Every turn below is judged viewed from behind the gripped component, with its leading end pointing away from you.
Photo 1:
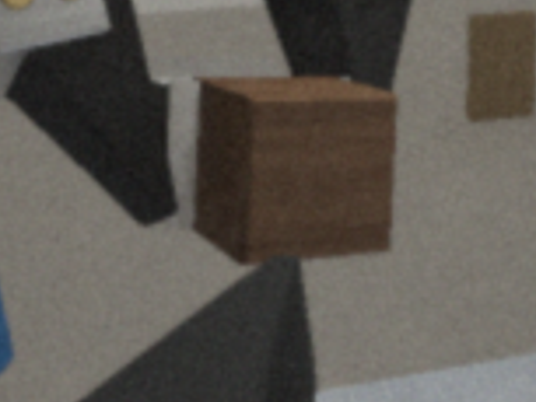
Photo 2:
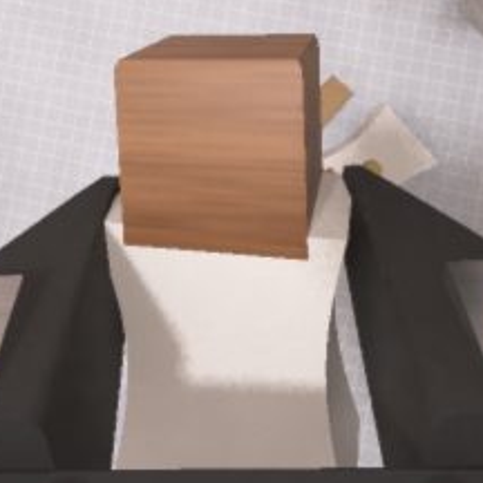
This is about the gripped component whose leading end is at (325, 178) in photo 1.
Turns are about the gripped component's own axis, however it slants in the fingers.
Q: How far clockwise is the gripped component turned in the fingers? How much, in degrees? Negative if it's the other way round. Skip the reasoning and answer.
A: -12
